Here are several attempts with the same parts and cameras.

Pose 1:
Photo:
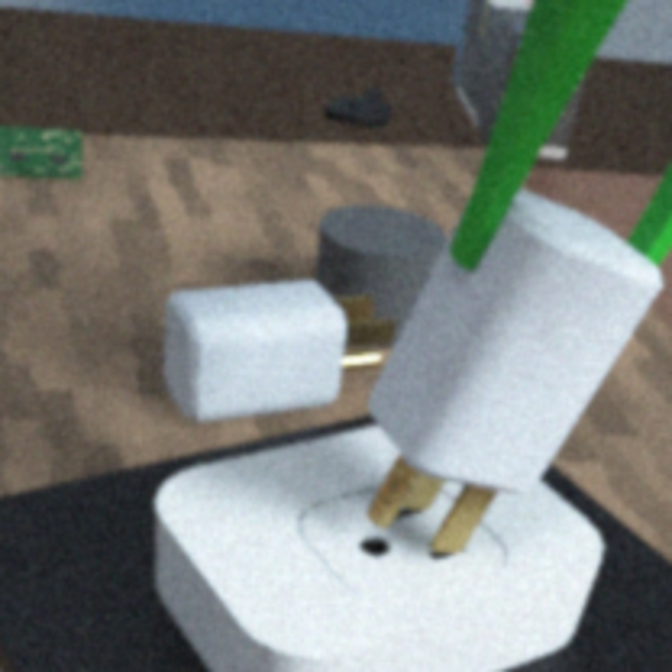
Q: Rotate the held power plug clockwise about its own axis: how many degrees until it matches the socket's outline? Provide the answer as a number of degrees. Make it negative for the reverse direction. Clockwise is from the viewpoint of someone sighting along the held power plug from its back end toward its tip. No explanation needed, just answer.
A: -9
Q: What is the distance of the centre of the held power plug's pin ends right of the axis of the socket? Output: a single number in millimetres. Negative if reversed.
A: -0.1

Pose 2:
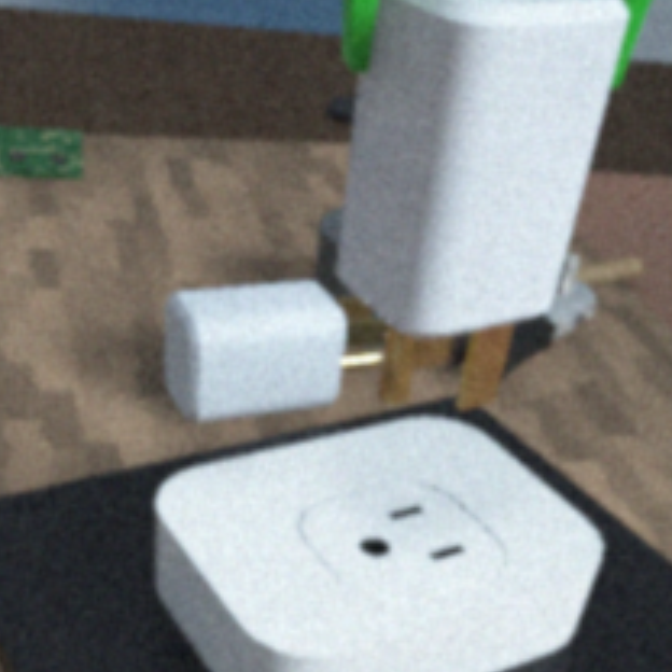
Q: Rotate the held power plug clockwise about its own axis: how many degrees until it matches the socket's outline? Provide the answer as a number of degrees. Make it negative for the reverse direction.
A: 0
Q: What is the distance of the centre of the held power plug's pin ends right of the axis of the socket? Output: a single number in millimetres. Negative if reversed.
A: -1.2

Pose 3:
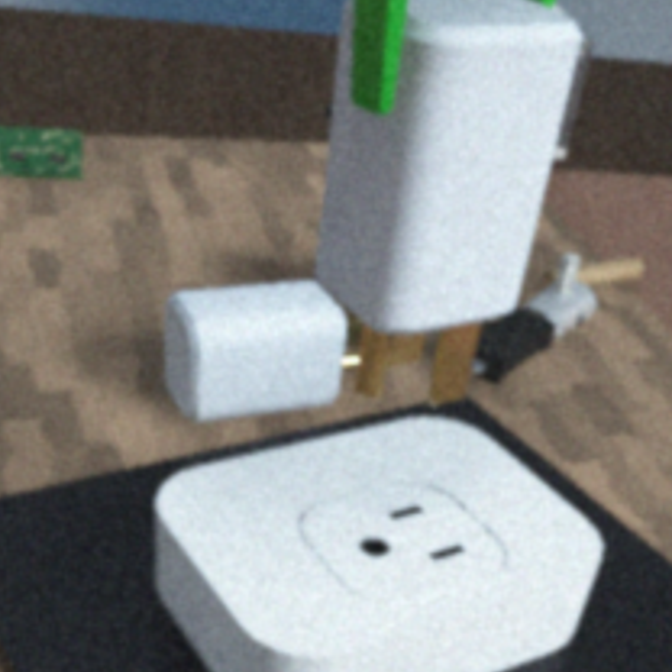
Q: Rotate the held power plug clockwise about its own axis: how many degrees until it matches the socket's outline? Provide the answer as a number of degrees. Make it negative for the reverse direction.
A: 0
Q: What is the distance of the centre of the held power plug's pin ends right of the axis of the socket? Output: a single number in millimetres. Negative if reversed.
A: -5.5

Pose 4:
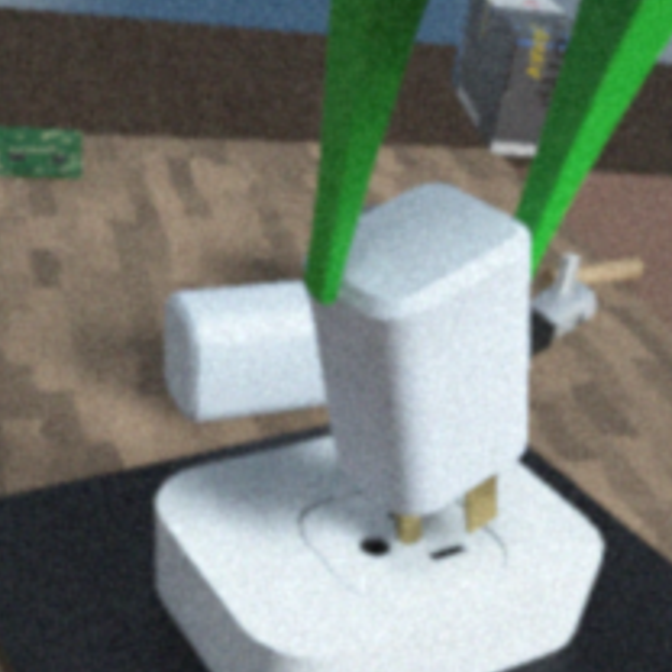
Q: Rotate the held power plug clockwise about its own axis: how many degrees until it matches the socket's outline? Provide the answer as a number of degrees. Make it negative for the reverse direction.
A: +5
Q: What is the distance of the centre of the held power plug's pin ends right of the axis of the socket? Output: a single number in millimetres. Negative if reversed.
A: +5.0
